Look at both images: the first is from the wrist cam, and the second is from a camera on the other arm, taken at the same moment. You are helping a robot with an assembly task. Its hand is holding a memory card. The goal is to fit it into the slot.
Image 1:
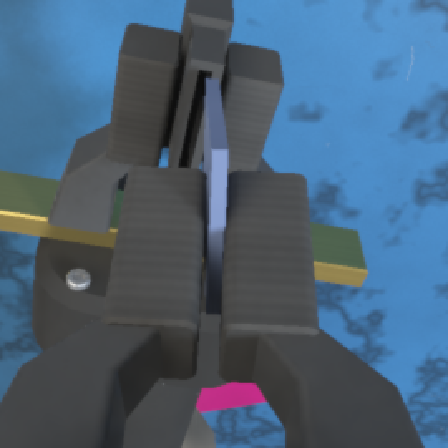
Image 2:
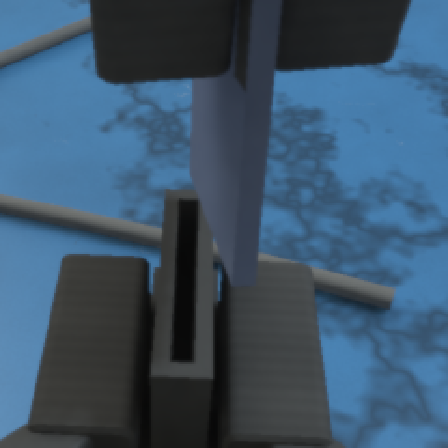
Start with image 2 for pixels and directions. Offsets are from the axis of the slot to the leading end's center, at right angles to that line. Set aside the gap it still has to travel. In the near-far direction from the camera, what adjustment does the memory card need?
Move it nearer the camera.

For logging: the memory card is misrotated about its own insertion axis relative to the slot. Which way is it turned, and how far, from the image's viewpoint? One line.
counterclockwise 10.0 degrees

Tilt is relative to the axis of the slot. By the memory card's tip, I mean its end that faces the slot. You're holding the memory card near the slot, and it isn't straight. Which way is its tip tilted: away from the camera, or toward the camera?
toward

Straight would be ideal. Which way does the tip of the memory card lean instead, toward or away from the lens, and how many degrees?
Toward the lens, 13.3°

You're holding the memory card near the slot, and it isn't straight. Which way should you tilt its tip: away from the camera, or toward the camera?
away

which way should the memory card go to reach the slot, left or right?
left

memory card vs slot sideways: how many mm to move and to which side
3 mm, left

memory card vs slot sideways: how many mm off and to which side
3 mm, right
